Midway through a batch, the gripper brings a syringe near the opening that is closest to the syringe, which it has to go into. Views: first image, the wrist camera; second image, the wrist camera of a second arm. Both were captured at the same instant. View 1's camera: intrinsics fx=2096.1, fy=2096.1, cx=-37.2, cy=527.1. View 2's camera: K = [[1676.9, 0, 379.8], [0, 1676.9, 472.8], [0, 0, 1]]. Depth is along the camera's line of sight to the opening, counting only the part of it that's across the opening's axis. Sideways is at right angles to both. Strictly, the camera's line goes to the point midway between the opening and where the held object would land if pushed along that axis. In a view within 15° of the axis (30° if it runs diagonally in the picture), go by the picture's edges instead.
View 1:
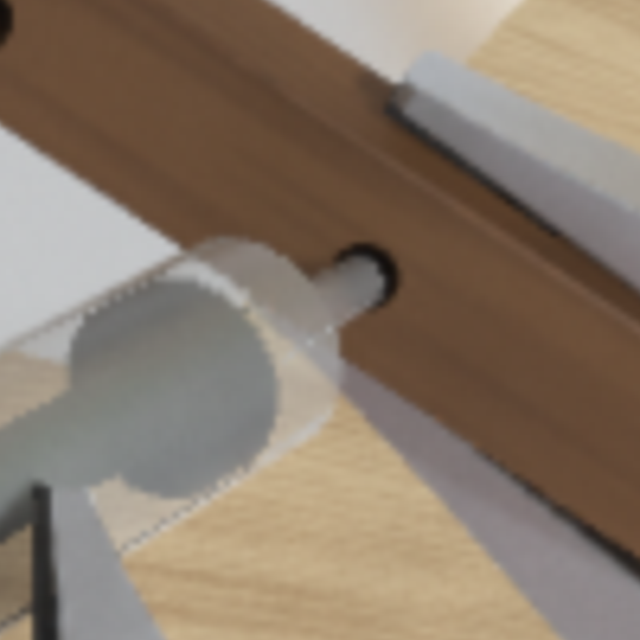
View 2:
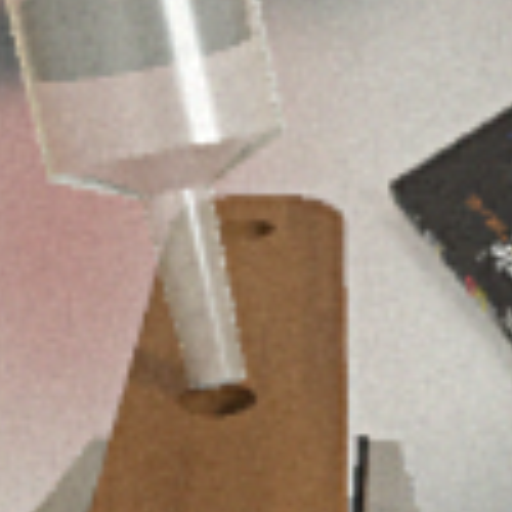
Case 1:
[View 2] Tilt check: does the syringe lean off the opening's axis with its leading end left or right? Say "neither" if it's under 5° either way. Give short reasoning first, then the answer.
Leading end at (218, 382)
20 mm back along its center line: (165, 143)
If it were straight, that would be at (206, 148)
The difference has a component of 41.7 px left
At about 12.59 px/mm, that's 41.7 / 12.59 = 3.3 mm
Its rear end leans asin(3.3 / 20) = 9° that way, so its leading end points right
=> right
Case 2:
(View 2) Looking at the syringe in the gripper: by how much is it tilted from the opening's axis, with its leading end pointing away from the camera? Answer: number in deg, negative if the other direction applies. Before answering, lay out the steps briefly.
If it were straight, the syringe would be seen about 66° from end-on
It's seen about 85° from end-on
Its rear end leans 85 - 66 = 19° farther from the camera, so its leading end points closer to the camera
=> -19
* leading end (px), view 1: (361, 280)
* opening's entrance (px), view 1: (364, 277)
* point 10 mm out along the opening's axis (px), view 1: (343, 316)
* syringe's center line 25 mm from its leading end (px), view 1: (204, 369)
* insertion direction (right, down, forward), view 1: [0.34, -0.45, 0.82]
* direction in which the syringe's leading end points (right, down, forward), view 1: [0.66, -0.38, 0.65]
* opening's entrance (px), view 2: (217, 399)
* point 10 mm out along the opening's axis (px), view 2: (211, 287)
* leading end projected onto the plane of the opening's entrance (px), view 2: (219, 399)
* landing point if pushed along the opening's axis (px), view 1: (364, 275)
